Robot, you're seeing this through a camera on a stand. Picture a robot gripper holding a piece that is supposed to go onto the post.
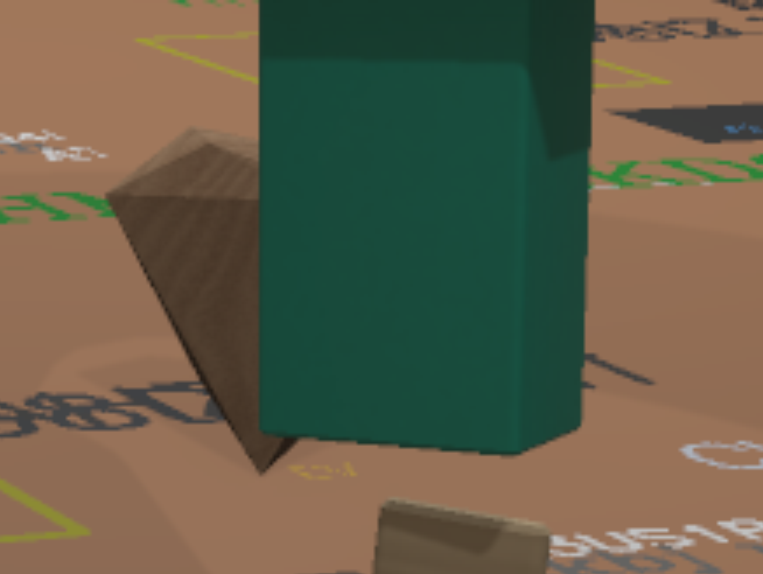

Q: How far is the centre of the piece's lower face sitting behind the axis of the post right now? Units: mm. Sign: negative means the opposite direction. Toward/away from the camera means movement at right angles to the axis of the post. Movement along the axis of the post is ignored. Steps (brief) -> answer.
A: Leading end at (418, 433), post at (466, 511)
Gap along the axis ≈ 3.4 mm
Pushed straight on, it lands at (409, 500)
Its miss has a component of 6.4 px away from the viewer
Scale that way ≈ 5.25 px/mm
Offset = 6.4 / 5.25 = 1.2 mm
Final answer: 1.2
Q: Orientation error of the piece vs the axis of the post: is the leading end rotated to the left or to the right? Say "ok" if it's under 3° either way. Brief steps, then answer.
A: Leading end at (418, 433)
10 mm back along its center line: (421, 226)
If it were straight, that would be at (443, 228)
The difference has a component of 22.0 px to the left
At about 21.2 px/mm, that's 22.0 / 21.2 = 1.0 mm
Its back end leans asin(1.0 / 10) = 6° that way, so its leading end points to the right
Final answer: Right
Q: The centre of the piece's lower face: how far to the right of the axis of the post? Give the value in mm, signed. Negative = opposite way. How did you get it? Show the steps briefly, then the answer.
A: Leading end at (418, 433), post at (466, 511)
Gap along the axis ≈ 3.4 mm
Pushed straight on, it lands at (409, 500)
Its miss has a component of 57.2 px to the left
Scale that way ≈ 20.73 px/mm
Offset = 57.2 / 20.73 = 2.8 mm
Final answer: -2.8
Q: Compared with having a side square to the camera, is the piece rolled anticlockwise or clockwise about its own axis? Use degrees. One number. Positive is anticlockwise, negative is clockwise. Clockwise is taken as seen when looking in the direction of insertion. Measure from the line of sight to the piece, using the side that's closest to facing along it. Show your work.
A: Across its leading end, its midline runs from (290, 422) to (551, 444)
Square to the camera, that would run from (270, 437) to (568, 428)
So it's rolled about 29° clockwise
Final answer: -29
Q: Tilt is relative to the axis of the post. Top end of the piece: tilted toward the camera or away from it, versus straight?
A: Away
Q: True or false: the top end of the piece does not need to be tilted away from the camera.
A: True
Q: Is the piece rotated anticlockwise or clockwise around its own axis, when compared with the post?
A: Clockwise
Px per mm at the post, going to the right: 20.8
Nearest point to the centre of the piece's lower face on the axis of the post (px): (475, 443)
